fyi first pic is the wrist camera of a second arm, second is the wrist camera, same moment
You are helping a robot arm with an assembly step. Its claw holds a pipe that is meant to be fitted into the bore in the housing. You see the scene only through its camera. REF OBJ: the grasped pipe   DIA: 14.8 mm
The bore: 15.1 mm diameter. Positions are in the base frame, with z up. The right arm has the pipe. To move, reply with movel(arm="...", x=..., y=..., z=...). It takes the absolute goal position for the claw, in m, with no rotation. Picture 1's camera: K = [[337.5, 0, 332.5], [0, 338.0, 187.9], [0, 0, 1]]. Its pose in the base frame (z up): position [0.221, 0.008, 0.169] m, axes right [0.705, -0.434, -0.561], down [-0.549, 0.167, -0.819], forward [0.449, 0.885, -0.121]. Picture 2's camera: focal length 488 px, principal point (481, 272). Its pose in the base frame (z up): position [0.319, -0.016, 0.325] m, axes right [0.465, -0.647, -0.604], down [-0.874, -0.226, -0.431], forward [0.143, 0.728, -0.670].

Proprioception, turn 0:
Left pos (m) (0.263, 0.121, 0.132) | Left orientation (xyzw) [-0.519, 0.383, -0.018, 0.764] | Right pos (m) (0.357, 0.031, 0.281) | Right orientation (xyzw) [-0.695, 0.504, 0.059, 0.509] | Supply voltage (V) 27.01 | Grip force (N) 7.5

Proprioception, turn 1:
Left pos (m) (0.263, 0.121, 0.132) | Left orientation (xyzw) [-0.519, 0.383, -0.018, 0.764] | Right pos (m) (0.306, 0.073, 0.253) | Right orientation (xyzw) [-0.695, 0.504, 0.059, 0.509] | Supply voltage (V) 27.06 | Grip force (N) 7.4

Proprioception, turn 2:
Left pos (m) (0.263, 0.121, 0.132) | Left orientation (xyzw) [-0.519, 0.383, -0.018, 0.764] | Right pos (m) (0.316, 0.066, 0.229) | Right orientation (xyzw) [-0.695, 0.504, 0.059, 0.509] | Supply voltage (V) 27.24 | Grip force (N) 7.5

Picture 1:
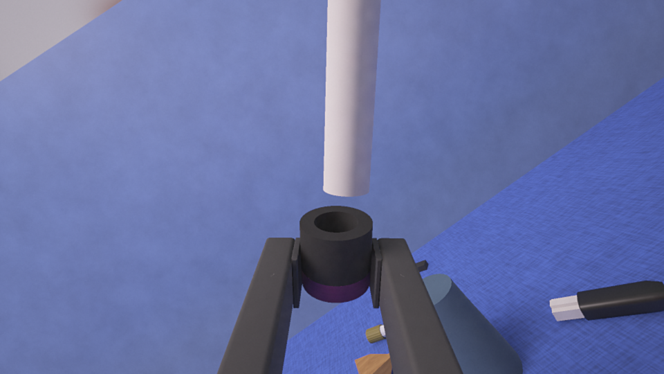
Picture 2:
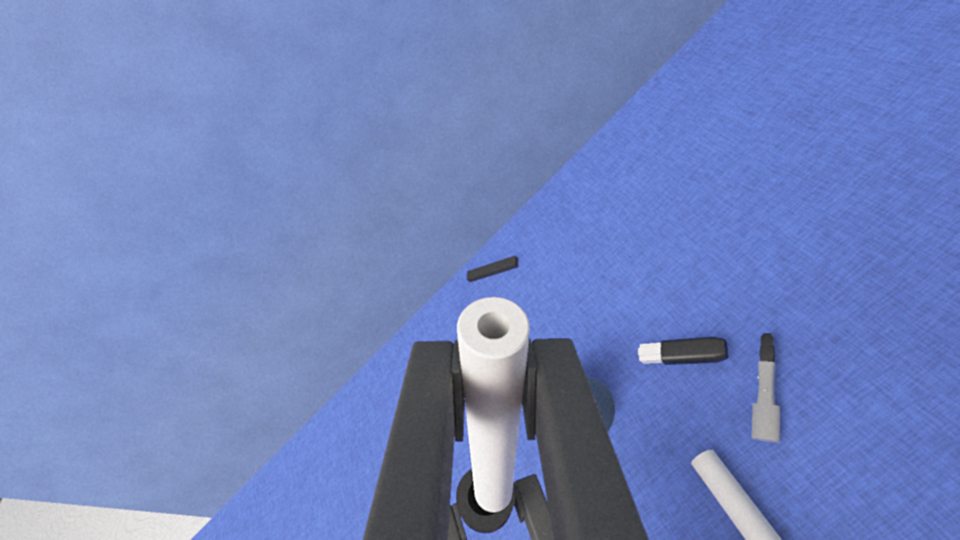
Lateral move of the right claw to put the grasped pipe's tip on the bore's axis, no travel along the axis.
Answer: movel(arm="right", x=0.314, y=0.068, z=0.231)
